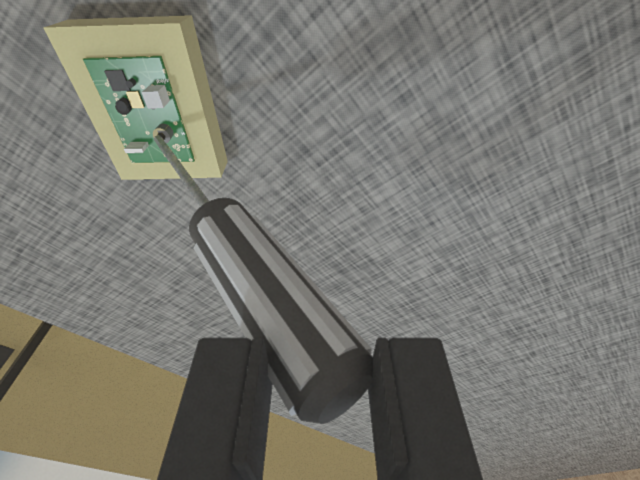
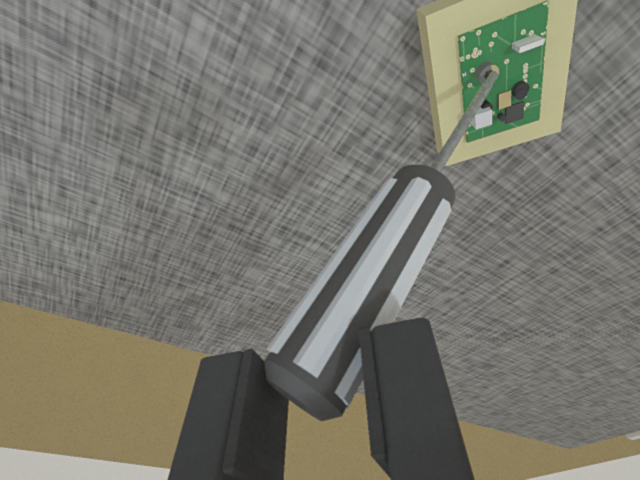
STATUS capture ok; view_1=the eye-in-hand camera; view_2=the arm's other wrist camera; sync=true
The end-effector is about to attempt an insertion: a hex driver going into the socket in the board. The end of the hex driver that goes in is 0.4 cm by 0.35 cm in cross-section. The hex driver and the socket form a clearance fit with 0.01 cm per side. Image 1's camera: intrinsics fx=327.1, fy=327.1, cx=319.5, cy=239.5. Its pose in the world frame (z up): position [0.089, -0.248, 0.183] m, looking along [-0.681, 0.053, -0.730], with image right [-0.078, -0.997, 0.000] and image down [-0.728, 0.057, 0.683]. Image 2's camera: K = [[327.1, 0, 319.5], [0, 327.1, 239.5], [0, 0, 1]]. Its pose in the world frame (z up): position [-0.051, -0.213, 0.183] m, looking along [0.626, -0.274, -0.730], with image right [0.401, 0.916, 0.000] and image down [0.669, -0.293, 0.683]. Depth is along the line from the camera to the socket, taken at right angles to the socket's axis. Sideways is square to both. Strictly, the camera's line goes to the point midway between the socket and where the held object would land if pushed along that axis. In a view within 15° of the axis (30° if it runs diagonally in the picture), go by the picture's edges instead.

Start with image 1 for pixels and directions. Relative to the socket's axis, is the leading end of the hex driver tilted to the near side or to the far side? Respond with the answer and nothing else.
far side
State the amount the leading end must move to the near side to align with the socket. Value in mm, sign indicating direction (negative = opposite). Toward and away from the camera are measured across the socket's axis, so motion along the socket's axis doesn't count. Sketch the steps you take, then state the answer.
Image 1: leading end at (157, 138), socket at (161, 136)
Image 2: leading end at (493, 75), socket at (489, 75)
Let g be the gap along the axis, d the offset away from image 1's camera, and s the offset to the right in image 1
s ≈ -0.6 mm
In image 1 it looks 2.0 mm out along the axis: 0.57 g + 0.82 d = 2.0
In image 2 it looks -1.0 mm across the axis (down is positive): -1.0 d + 0.06 s = -1.0
Solving: g = 2.1 mm, d = 1.0 mm
=> 1.0
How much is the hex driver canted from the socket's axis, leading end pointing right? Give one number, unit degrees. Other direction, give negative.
-22
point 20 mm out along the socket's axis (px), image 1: (145, 155)
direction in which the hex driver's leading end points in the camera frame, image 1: [-0.57, -0.56, 0.60]
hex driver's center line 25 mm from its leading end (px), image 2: (475, 103)
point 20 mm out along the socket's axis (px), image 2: (508, 90)
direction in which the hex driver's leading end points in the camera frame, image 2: [0.53, -0.70, 0.47]
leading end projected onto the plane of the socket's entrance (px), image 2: (491, 73)
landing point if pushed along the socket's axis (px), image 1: (159, 136)
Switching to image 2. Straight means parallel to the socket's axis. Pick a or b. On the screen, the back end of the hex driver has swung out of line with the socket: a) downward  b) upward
a
